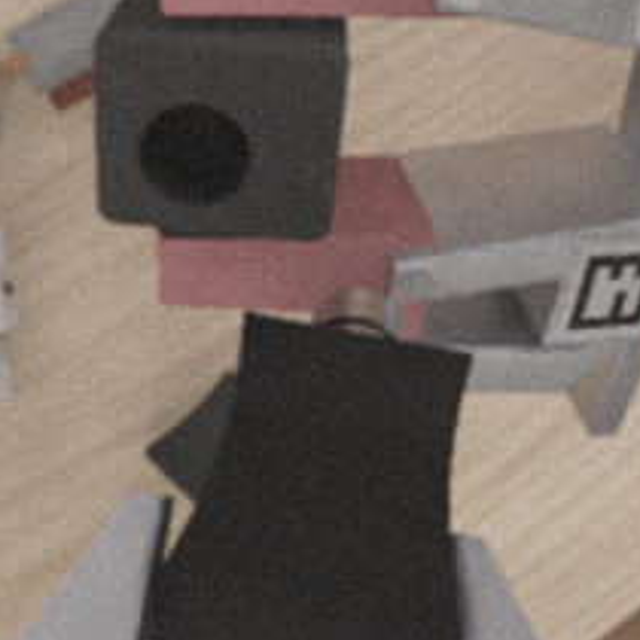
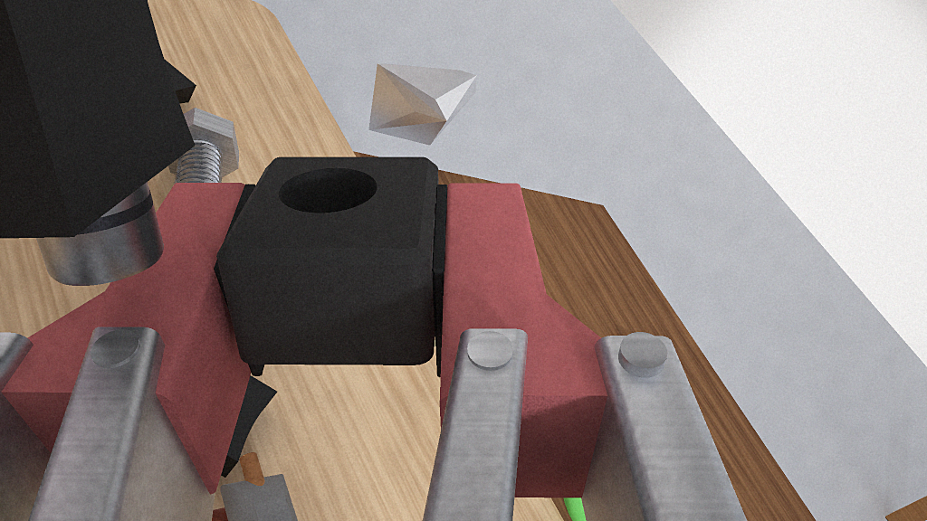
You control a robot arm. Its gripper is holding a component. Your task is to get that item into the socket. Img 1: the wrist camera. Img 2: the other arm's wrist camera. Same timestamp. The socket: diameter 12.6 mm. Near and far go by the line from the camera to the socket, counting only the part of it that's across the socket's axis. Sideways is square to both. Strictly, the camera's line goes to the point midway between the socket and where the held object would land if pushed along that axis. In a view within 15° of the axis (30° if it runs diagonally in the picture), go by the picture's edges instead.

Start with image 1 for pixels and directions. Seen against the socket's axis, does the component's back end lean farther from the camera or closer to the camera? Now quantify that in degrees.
2° farther
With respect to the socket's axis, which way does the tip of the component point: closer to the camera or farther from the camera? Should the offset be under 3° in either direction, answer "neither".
neither
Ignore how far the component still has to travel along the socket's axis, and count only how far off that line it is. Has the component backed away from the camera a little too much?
Yes
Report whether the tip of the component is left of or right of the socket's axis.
Right
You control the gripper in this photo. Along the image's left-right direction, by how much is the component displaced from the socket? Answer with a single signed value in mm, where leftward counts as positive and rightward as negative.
-20 mm
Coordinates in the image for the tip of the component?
(357, 323)
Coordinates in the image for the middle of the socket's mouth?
(194, 156)
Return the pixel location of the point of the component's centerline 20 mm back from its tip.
(336, 450)
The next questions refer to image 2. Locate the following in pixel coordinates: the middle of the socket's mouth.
(328, 189)
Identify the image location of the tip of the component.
(108, 261)
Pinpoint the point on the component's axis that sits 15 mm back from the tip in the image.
(65, 118)
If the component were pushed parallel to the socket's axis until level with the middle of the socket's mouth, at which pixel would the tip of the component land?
(113, 276)
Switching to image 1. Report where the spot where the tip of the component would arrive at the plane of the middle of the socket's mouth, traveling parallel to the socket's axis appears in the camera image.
(357, 313)
